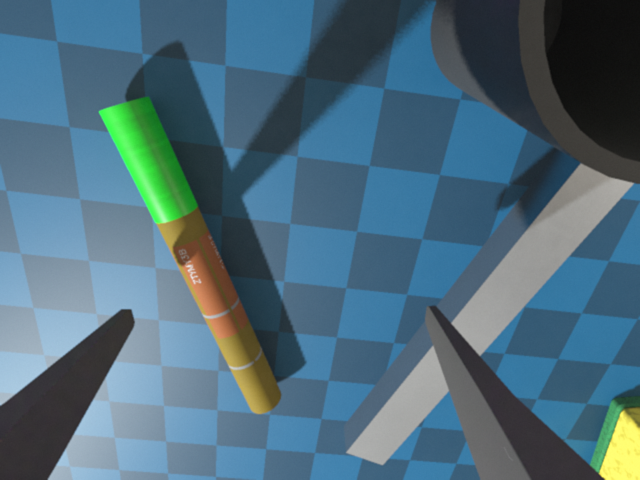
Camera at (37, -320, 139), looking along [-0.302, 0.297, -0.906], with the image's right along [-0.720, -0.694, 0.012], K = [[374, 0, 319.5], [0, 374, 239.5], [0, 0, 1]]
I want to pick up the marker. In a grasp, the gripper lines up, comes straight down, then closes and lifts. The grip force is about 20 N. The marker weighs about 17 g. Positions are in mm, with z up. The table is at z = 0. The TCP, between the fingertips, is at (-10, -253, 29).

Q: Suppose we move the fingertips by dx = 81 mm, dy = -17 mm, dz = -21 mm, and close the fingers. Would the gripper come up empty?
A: No.
